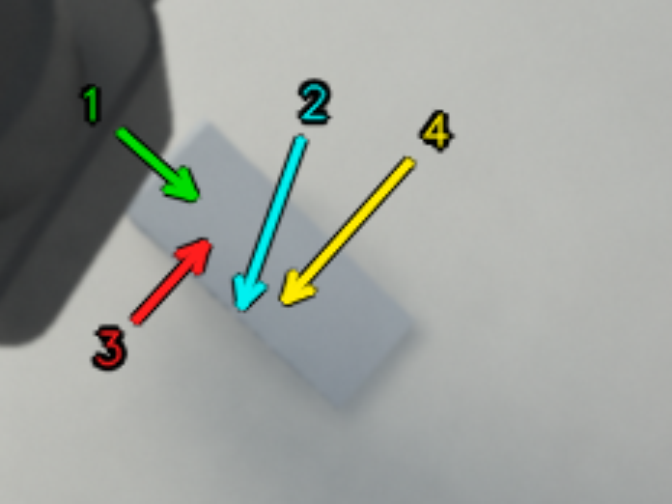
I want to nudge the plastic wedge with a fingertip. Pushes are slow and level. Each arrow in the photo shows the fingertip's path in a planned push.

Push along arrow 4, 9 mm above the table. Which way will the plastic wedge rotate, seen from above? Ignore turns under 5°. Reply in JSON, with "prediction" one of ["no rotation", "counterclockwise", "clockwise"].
{"prediction": "clockwise"}
